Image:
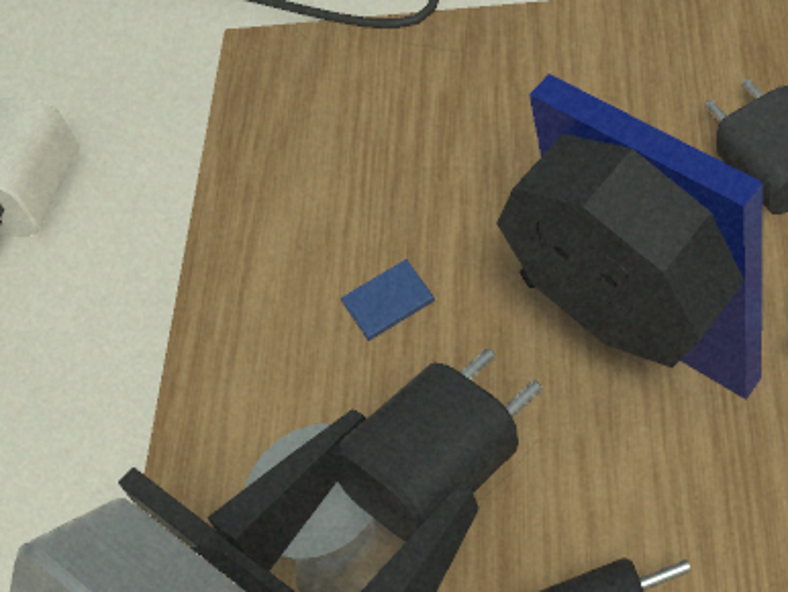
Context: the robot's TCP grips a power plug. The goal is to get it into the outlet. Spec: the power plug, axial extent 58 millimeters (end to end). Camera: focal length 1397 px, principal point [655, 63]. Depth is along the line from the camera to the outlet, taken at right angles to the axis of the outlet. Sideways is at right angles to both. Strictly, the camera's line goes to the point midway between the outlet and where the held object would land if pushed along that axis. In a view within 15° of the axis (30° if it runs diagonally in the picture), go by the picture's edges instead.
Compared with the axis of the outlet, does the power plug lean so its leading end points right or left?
right
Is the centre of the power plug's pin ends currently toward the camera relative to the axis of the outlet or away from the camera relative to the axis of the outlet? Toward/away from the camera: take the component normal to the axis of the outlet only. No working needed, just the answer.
away
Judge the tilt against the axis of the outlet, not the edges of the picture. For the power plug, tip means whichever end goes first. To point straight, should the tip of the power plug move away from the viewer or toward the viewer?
toward
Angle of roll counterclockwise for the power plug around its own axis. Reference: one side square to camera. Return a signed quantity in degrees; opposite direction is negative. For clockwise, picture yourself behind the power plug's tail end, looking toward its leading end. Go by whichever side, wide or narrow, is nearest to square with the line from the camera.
28
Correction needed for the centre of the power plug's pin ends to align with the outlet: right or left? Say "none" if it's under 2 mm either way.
left
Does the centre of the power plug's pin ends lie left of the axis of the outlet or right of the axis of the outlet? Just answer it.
right
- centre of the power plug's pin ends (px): [514, 369]
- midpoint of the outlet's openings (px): [584, 266]
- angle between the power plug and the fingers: 12 degrees
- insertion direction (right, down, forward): [0.57, -0.64, 0.52]
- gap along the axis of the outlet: 38.6 mm
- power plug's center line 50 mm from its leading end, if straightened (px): [405, 499]
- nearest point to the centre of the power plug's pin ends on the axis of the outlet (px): [508, 357]
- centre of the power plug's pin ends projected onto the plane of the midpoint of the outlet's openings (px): [589, 278]
